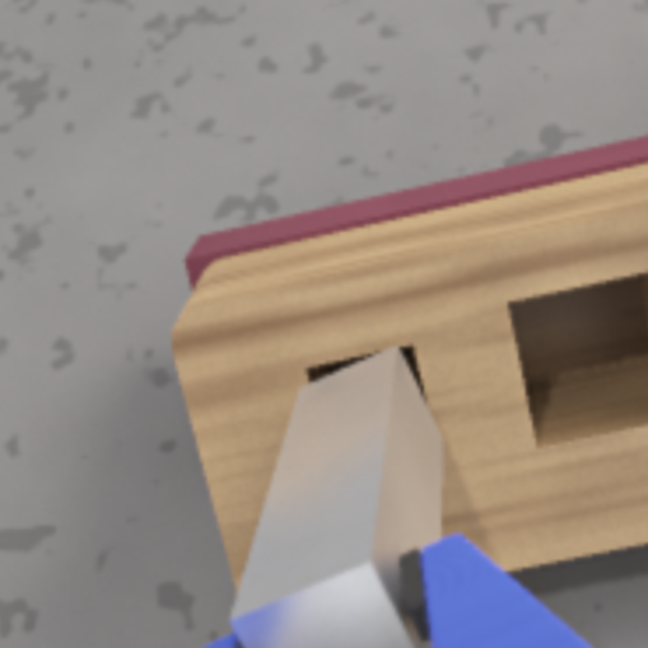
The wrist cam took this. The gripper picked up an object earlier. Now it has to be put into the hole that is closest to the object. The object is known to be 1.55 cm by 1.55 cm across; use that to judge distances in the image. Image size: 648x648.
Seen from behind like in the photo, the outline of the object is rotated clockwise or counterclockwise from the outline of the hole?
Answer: counterclockwise

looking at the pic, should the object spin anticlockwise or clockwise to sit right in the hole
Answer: clockwise

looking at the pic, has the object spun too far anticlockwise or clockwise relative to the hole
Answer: anticlockwise

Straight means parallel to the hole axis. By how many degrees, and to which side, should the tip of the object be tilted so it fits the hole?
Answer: 2° to the left

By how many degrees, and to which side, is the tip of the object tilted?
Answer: 2° to the right

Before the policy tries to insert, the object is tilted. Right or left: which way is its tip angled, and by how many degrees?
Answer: Right, 2 degrees

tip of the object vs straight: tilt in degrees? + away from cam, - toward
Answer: -2°

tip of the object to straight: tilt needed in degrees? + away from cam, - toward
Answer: +2°
